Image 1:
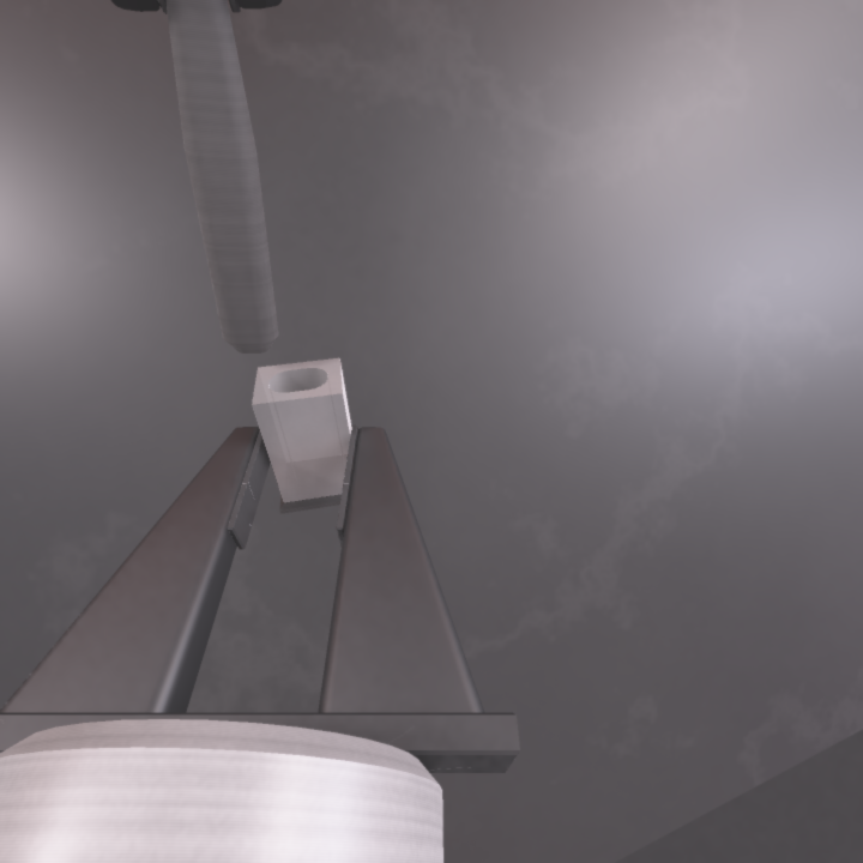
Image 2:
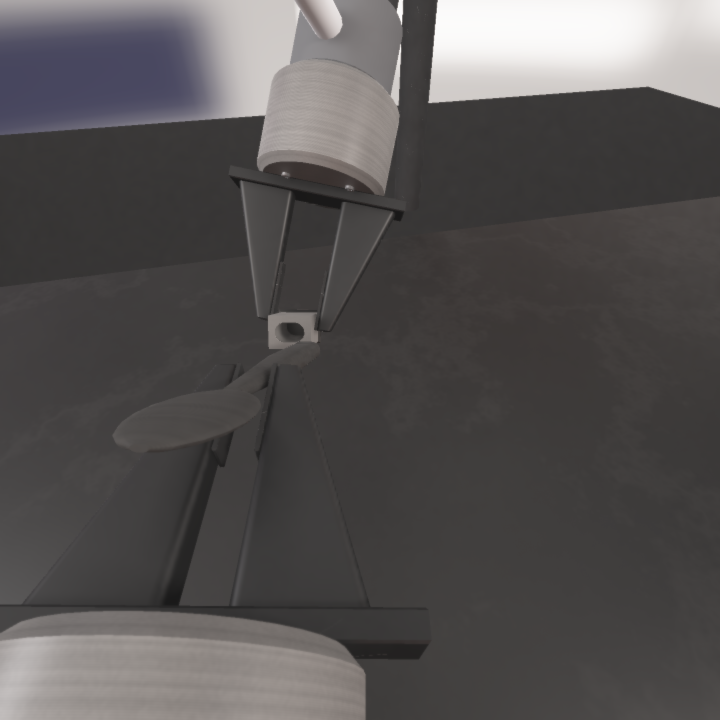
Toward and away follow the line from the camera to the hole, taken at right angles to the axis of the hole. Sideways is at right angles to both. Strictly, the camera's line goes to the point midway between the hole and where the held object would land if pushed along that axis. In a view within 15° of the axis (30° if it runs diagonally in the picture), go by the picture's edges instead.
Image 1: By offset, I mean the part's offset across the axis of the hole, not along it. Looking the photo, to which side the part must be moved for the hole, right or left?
Right
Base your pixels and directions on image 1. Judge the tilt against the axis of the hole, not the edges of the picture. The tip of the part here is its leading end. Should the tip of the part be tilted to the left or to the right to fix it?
The tip should be tilted to the right.
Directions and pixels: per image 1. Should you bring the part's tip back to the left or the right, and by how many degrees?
The right, 6°
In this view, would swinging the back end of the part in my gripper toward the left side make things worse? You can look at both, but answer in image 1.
No
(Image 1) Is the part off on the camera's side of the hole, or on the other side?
the other side
